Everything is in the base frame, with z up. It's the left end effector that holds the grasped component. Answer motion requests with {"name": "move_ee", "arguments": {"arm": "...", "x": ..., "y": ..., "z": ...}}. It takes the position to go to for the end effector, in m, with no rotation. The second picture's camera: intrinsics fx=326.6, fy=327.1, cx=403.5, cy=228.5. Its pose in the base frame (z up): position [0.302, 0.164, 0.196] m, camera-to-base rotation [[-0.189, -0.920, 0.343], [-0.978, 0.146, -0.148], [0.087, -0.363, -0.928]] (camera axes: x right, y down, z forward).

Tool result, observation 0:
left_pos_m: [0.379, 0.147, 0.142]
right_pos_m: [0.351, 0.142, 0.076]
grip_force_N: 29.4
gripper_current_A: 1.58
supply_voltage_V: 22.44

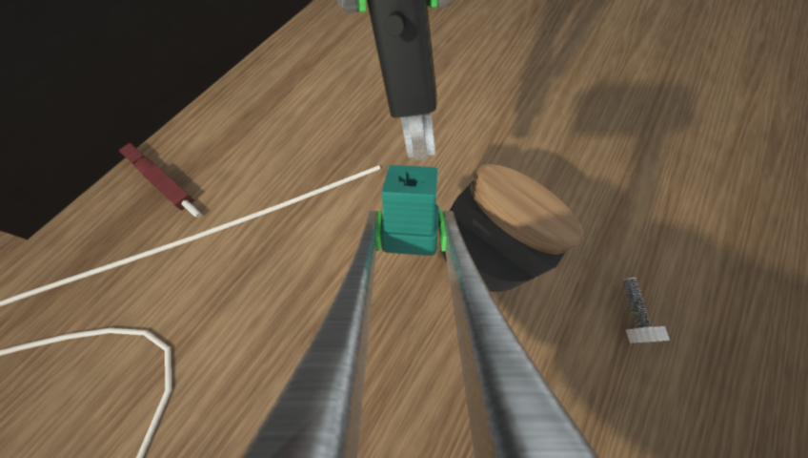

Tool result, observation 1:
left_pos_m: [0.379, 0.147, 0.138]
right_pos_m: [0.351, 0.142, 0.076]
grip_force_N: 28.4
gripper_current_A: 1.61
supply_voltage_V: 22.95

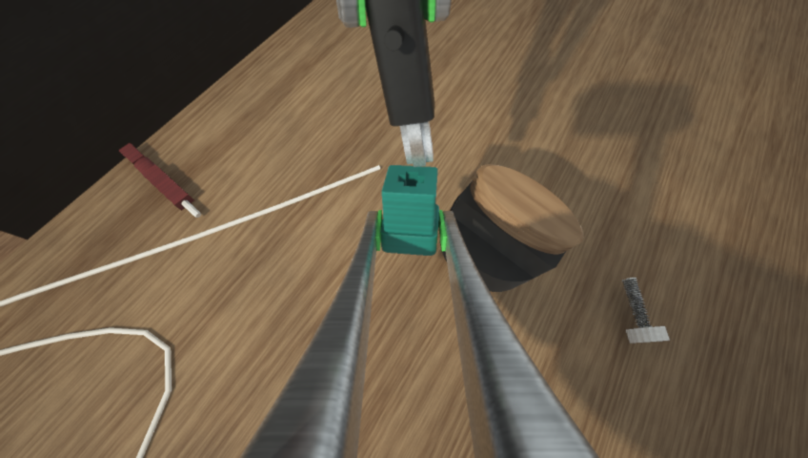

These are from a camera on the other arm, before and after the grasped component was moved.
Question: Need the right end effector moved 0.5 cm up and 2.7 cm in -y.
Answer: {"name": "move_ee", "arguments": {"arm": "right", "x": 0.351, "y": 0.115, "z": 0.081}}
